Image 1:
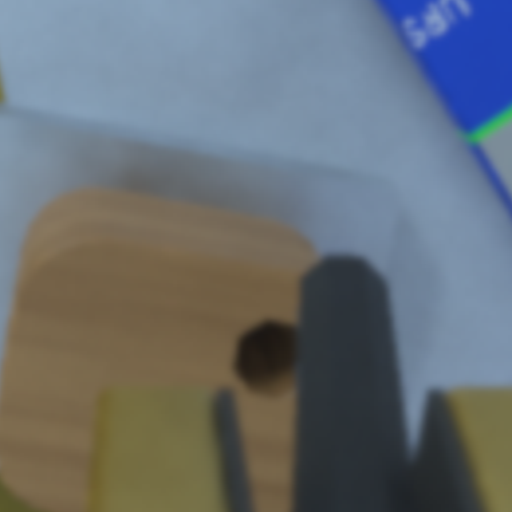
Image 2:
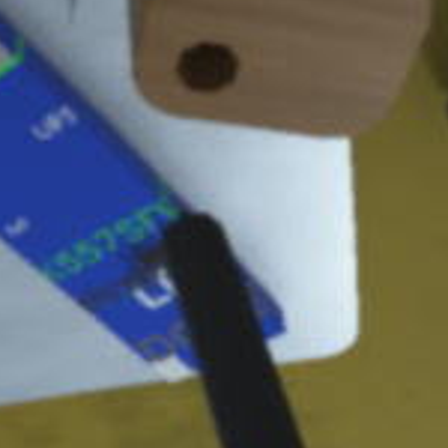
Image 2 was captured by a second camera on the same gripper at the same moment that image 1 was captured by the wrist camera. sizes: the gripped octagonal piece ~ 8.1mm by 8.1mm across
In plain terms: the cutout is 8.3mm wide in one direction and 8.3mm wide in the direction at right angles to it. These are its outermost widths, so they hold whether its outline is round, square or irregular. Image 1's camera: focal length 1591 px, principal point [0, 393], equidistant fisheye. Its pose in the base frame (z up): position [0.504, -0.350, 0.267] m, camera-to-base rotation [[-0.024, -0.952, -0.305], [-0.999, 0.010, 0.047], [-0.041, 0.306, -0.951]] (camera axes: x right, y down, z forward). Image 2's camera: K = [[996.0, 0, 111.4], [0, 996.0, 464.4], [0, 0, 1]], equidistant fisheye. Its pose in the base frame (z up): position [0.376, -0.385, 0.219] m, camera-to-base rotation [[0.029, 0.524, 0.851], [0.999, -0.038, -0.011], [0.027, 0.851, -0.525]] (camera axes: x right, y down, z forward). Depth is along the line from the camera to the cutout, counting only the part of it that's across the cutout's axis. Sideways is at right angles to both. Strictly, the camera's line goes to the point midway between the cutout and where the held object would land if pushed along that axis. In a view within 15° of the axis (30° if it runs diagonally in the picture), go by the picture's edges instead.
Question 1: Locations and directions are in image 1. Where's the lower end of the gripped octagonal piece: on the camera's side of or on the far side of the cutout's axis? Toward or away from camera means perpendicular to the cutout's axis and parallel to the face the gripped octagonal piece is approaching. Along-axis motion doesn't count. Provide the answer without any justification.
Camera's side
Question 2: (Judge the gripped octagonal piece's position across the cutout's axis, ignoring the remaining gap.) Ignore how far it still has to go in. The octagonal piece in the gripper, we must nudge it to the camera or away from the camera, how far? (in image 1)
Away from the camera, 9 mm.
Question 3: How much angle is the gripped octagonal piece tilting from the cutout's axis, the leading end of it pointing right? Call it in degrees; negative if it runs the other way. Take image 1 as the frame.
9
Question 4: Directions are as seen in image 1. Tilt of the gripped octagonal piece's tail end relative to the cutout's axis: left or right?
Left
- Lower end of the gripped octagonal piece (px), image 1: [342, 297]
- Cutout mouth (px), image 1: [274, 359]
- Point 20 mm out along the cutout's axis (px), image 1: [300, 420]
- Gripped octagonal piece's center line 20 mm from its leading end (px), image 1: [346, 375]
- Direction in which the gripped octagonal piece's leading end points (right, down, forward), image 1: [0.18, -0.37, 0.91]
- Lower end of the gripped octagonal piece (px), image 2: [191, 236]
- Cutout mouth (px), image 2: [207, 68]
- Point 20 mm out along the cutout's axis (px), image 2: [222, 163]
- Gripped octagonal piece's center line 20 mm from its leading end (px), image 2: [229, 348]
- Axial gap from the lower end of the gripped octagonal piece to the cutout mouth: 21 mm
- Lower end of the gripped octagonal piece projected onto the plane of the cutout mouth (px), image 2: [179, 135]
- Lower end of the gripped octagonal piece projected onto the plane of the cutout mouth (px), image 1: [310, 247]
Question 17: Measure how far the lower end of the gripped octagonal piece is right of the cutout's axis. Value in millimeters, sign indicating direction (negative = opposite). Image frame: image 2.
-5
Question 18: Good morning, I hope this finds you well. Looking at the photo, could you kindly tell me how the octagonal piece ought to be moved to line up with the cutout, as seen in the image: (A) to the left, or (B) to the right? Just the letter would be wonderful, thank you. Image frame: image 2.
B
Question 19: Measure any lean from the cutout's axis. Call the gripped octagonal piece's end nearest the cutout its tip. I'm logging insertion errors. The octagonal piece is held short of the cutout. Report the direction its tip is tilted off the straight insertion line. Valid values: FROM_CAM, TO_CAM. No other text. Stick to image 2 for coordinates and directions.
FROM_CAM
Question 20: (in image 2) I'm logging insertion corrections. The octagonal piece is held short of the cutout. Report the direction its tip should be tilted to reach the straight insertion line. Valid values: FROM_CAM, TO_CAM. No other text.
TO_CAM
